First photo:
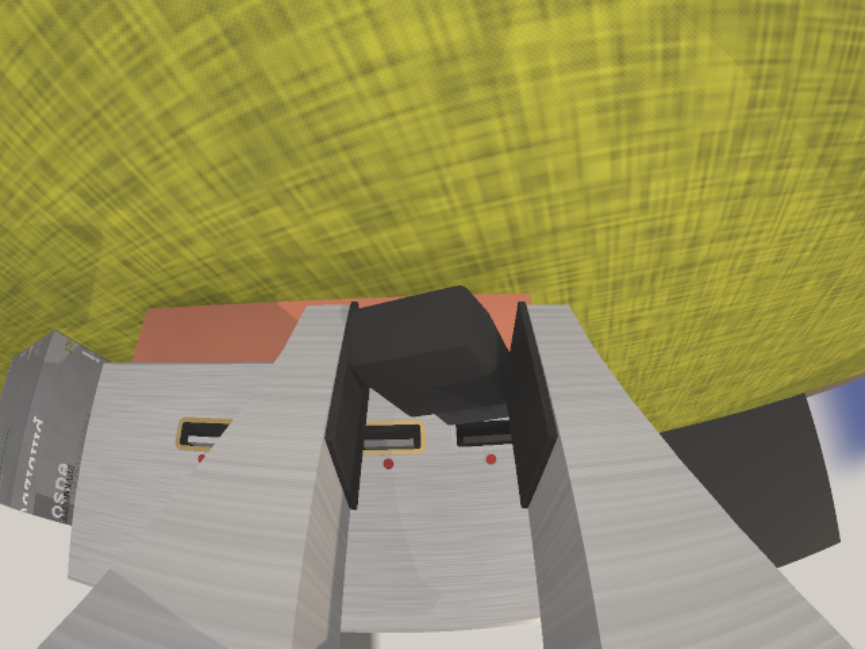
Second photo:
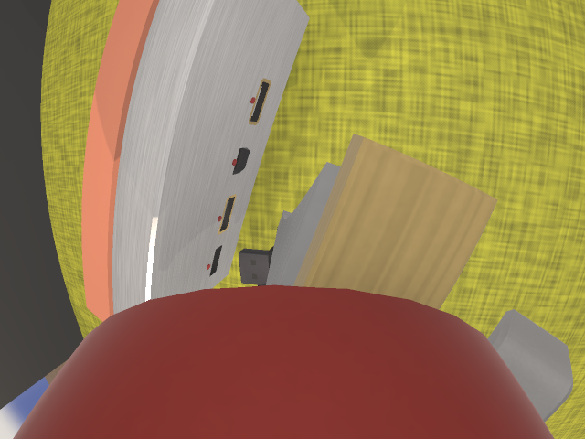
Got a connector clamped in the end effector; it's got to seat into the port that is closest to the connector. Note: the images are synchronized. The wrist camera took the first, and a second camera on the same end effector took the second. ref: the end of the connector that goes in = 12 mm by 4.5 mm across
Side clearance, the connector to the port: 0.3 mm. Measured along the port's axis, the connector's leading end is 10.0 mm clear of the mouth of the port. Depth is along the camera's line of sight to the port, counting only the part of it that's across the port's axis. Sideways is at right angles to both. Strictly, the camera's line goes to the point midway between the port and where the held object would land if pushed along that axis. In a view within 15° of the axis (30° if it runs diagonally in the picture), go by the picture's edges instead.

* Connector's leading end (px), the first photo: (480, 409)
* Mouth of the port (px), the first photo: (488, 433)
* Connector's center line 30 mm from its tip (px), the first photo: (408, 329)
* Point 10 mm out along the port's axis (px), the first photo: (495, 416)
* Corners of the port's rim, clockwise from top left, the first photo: (455, 422), (518, 418), (521, 443), (457, 447)
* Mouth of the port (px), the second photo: (215, 261)
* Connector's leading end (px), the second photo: (242, 265)
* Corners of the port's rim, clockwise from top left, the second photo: (215, 249), (222, 244), (216, 271), (209, 277)
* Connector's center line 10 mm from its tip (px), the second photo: (268, 268)
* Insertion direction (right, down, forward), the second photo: [-0.90, -0.39, 0.18]
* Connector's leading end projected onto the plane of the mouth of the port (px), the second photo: (219, 253)
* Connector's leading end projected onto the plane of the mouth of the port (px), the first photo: (474, 426)
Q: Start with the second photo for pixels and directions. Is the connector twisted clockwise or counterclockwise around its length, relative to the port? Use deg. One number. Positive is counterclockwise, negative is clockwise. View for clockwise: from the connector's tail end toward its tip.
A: -2
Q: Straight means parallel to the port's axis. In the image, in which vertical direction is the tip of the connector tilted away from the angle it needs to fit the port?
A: Down
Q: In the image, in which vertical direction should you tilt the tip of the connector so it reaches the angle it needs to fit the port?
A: Up
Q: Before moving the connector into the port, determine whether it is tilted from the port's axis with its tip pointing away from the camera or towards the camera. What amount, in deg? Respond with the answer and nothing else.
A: Away, 12°
